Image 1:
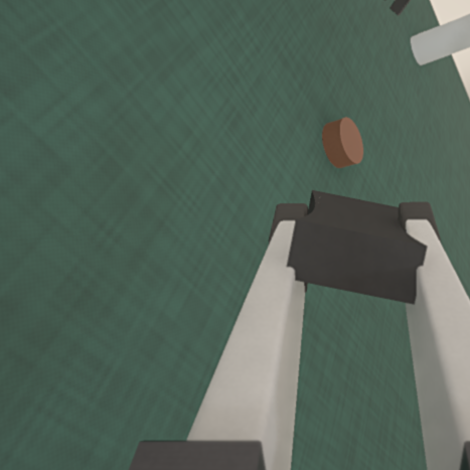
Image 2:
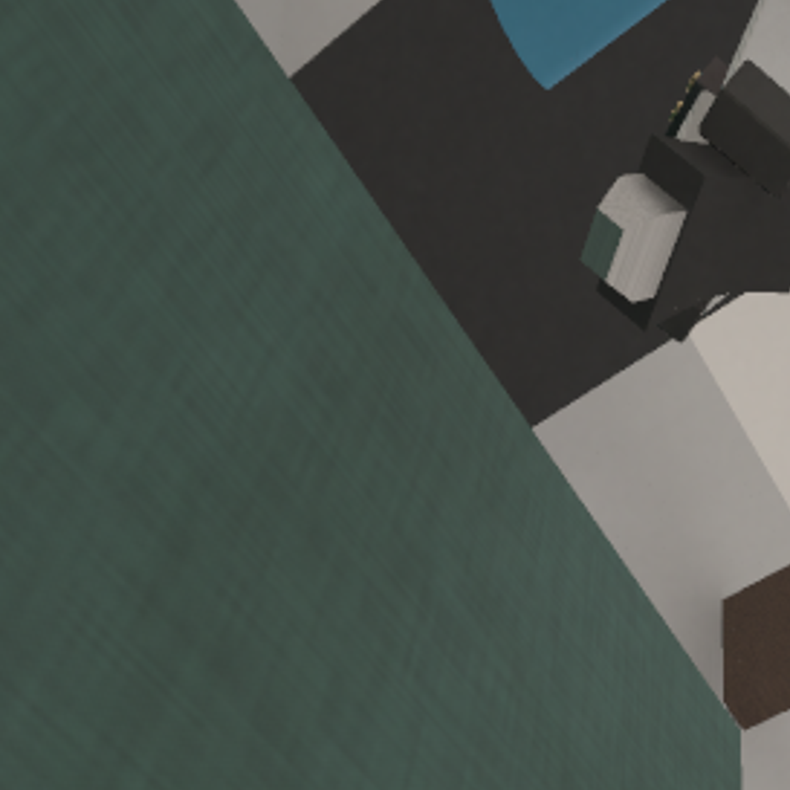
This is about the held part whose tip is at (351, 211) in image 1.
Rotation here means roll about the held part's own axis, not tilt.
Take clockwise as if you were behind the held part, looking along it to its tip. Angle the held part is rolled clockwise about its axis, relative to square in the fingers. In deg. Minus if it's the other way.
12

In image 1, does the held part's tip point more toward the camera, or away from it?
Away
